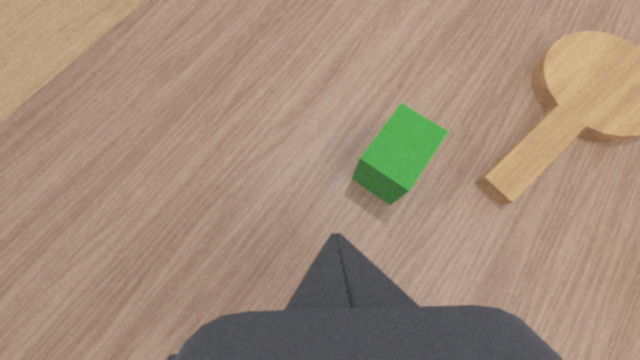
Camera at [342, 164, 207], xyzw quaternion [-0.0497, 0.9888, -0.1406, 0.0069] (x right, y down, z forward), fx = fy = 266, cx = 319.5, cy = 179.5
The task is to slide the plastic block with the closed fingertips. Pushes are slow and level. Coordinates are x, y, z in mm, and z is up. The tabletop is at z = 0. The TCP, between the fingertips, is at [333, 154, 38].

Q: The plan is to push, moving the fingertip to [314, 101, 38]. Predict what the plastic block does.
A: It slides, and turns clockwise by about 10° (seen from above).
